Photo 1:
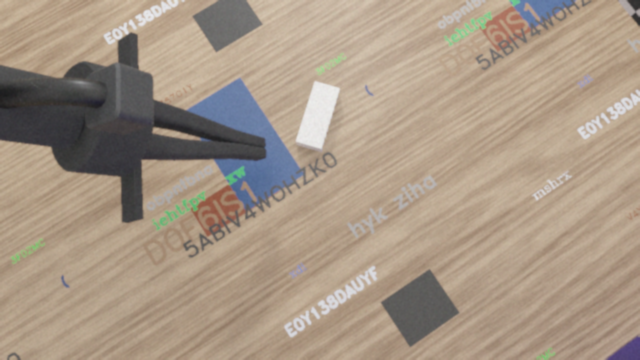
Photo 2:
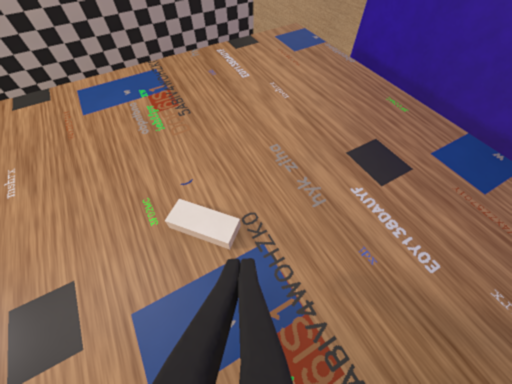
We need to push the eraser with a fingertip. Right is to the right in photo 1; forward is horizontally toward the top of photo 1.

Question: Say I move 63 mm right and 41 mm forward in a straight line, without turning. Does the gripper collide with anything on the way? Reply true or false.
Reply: false
